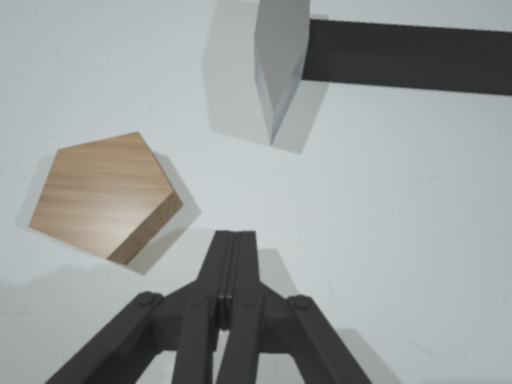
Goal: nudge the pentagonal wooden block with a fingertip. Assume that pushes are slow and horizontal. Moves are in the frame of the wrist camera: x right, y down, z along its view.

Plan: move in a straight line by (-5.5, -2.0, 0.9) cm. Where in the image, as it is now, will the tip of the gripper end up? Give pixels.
(121, 199)

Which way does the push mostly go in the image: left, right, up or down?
left

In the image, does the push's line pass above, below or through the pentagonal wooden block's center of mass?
Through it

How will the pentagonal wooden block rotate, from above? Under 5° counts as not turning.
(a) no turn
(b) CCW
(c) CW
a

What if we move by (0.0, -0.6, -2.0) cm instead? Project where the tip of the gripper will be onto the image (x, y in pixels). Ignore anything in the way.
(231, 240)
